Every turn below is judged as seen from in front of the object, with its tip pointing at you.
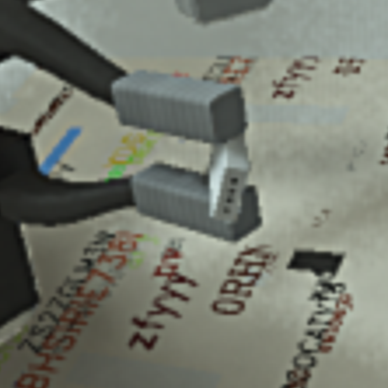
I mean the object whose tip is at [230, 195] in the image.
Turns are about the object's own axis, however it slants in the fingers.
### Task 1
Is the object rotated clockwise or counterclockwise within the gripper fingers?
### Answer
clockwise

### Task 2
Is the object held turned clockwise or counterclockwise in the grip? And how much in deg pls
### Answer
20.6 degrees clockwise

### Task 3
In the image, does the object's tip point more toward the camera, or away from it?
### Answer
toward
